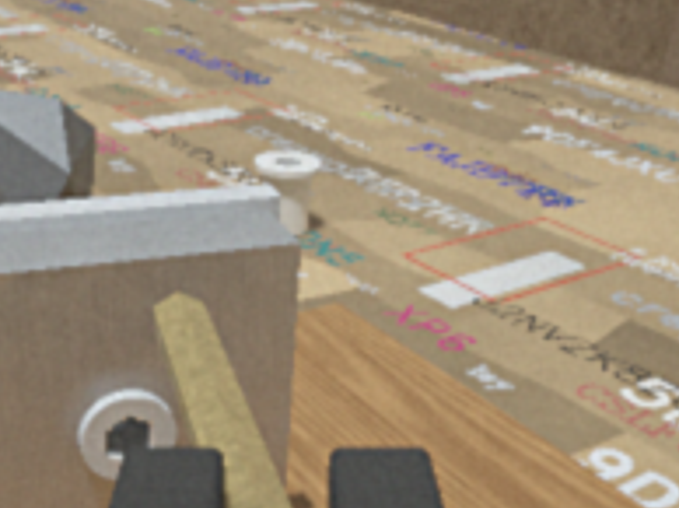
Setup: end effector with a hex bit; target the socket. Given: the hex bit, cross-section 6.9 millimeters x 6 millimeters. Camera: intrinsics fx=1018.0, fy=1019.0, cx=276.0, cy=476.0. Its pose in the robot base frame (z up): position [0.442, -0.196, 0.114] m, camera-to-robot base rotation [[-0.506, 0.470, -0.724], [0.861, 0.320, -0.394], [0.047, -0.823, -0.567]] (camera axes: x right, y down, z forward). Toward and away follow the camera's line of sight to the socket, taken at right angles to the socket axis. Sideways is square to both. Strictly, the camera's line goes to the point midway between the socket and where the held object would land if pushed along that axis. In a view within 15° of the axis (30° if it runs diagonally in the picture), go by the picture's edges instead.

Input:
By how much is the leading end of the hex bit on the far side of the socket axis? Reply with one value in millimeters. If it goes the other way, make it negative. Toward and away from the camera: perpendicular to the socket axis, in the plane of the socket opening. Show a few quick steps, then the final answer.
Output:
Tip at (178, 316), socket at (129, 439)
Gap along the axis ≈ 11.7 mm
Pushed straight in, it lands at (152, 278)
Its miss has a component of 130.4 px to the near side
Scale that way ≈ 6.43 px/mm
Offset = 130.4 / 6.43 = 20.3 mm
=> -20.3
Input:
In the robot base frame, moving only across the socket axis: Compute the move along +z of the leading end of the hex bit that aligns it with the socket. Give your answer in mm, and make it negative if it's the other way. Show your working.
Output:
Move right ≈ -13.3 mm, along [-0.71, 0.57, 0.40]
Move to the far side ≈ 20.3 mm, along [-0.32, 0.25, -0.91]
z: -13.3 × 0.4 + 20.3 × -0.91 = -23.8 mm
=> -23.8
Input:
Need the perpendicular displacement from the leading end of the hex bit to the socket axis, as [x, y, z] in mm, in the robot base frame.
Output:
[3.1, -2.5, -23.9]
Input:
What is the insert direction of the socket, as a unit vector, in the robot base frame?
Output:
[-0.62, -0.78, 0.00]
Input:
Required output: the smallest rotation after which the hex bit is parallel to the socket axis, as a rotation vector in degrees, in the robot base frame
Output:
[0, 0, 7]
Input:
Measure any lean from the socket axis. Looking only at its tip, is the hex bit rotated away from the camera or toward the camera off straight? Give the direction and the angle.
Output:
Away from the camera, 3°
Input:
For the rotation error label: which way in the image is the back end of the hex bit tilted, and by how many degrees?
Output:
Left, 6°
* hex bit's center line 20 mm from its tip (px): (210, 400)
